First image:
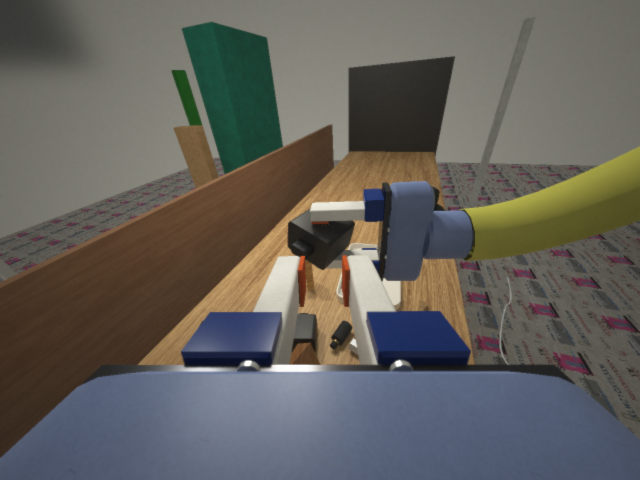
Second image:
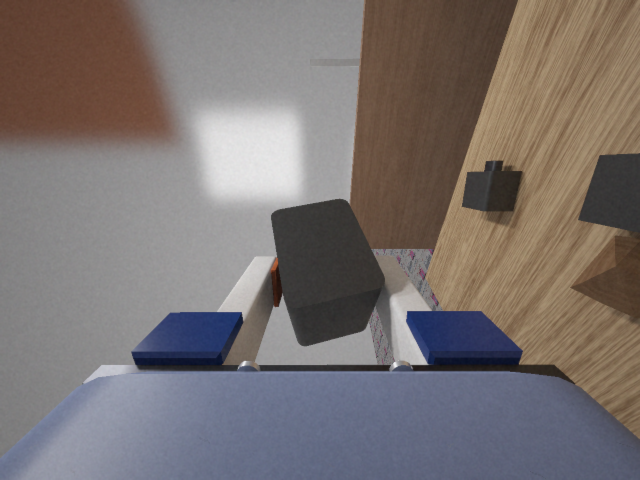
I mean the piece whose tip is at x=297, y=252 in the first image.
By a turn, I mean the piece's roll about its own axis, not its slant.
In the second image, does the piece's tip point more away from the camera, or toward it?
Away
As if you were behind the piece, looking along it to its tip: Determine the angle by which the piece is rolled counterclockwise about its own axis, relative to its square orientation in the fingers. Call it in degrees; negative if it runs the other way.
14
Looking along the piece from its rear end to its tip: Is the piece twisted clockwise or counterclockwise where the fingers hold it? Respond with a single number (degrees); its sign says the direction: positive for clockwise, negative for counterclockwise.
-14
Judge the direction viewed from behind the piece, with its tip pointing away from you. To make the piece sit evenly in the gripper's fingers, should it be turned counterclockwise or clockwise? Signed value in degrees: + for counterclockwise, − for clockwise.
-14
